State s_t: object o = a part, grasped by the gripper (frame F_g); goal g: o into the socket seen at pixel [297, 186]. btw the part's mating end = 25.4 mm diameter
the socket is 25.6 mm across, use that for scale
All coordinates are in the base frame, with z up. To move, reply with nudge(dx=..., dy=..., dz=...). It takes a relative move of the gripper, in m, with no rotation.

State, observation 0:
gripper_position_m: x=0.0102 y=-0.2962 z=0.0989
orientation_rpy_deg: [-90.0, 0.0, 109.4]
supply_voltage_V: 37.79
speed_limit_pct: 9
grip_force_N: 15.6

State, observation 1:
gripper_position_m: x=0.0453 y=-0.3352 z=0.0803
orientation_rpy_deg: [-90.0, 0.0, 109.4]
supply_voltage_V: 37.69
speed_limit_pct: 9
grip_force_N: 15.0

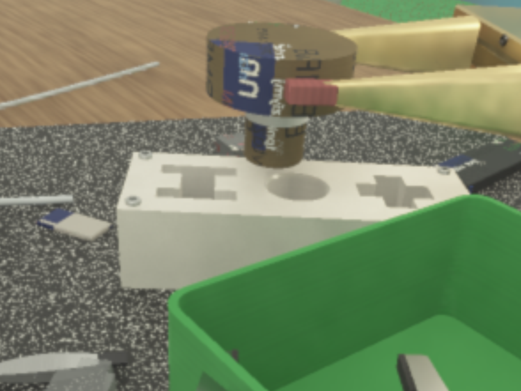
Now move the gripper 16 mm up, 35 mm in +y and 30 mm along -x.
nudge(dx=-0.0300, dy=0.0350, dz=0.0160)

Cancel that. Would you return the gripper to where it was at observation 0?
nudge(dx=-0.0351, dy=0.0390, dz=0.0186)
